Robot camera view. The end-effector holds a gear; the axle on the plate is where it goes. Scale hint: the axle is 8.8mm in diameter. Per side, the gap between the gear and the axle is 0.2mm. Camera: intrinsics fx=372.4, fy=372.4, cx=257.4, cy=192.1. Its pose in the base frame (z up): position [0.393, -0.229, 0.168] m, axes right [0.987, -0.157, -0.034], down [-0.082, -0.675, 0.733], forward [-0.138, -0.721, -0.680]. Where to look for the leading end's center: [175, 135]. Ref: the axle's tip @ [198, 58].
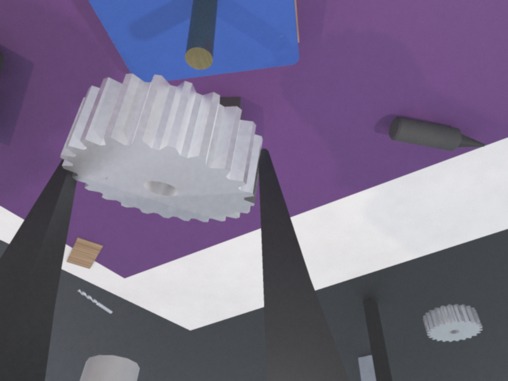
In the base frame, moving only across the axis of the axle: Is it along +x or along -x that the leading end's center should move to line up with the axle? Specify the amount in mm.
4 mm +x
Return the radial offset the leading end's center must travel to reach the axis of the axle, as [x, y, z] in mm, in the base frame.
[3.9, -0.7, -0.2]
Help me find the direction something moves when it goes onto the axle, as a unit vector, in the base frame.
[0.00, 0.22, -0.97]
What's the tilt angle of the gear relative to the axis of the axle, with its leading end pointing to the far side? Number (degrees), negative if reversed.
-8
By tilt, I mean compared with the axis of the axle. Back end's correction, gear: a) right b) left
a
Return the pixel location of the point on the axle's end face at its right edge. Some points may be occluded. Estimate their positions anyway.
[212, 61]
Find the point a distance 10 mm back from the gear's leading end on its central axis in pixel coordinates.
[167, 166]
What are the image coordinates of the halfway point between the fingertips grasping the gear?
[167, 156]
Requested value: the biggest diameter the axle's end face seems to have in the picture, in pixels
28
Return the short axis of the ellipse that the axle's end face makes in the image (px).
22
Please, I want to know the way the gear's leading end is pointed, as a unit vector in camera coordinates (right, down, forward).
[0.14, -0.91, 0.40]
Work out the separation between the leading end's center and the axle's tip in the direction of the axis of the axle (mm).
31
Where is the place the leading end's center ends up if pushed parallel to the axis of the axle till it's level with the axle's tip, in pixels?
[186, 58]
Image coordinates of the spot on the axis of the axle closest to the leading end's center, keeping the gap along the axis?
[190, 135]
